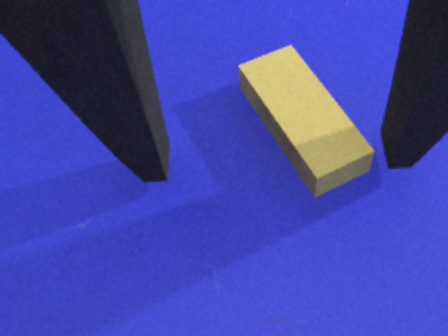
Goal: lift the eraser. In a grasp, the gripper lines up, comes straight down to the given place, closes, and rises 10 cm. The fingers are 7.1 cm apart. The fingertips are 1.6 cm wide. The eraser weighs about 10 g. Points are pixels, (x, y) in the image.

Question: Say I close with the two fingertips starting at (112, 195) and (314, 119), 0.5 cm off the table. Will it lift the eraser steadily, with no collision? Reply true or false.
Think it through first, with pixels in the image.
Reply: Way in: a finger hits the eraser at (306, 93).
Answer: false
